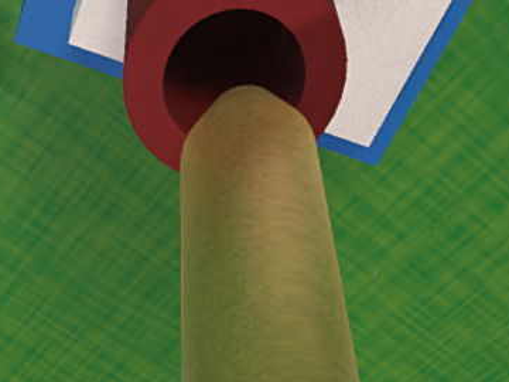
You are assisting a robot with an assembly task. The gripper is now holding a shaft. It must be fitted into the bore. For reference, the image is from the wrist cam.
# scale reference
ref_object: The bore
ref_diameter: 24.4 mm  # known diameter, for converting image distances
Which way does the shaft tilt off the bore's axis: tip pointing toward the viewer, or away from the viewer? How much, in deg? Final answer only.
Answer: toward, 1 degree

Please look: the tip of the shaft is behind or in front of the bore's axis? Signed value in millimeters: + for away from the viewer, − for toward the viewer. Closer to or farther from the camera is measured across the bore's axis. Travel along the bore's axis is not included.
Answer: 7.0

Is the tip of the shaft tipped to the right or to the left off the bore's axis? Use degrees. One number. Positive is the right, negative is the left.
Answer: 1

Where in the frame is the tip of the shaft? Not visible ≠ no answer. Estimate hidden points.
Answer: [244, 122]

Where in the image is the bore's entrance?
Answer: [233, 81]

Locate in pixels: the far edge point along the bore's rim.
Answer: [240, 147]

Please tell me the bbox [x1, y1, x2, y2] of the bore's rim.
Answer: [162, 8, 305, 148]

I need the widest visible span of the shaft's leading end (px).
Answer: 78 px

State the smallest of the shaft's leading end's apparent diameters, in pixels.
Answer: 70 px

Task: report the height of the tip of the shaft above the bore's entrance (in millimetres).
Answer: 1.3 mm

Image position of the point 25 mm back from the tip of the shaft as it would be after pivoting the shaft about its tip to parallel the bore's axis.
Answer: [252, 195]

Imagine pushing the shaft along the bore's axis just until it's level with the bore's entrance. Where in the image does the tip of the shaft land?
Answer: [244, 119]

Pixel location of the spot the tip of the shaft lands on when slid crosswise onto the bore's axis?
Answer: [233, 85]
